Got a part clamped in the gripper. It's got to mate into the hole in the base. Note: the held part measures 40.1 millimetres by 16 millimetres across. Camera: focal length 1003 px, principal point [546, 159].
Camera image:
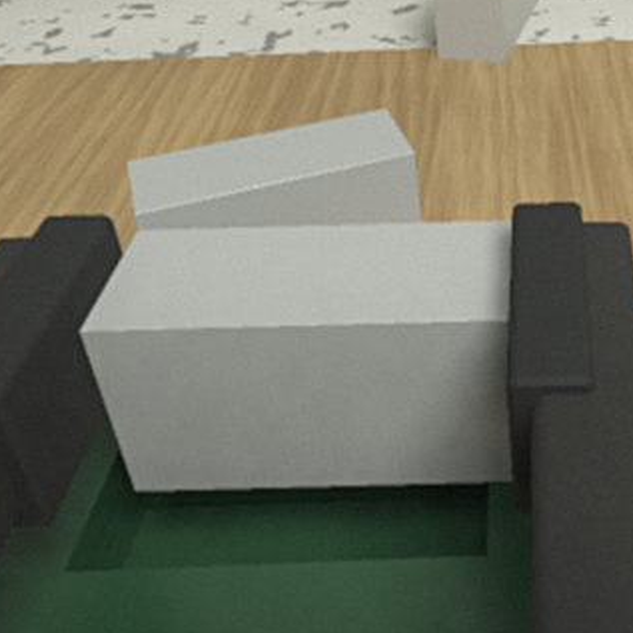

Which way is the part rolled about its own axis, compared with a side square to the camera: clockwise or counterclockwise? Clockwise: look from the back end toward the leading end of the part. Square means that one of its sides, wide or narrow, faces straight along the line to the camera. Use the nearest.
clockwise

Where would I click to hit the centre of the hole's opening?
[292, 493]

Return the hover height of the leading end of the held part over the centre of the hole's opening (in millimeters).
2.7 mm

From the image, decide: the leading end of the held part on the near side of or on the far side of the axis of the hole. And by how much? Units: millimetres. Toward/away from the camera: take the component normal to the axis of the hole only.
far side, 4.9 mm

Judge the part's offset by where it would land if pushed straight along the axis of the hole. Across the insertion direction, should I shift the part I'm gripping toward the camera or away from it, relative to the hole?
I should shift it toward the camera.

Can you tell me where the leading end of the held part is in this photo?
[340, 428]

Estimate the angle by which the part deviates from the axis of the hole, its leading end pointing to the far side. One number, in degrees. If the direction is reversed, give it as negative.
+1

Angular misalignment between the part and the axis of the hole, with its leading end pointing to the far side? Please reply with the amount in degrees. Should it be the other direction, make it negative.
+1

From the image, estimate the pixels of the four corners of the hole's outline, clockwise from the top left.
[123, 439], [490, 425], [487, 555], [63, 572]

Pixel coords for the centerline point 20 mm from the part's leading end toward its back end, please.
[314, 287]

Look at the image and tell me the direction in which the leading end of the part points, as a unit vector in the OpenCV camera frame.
[0.02, 0.85, 0.52]

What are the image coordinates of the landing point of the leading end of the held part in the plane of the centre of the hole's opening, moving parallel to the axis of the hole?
[343, 445]
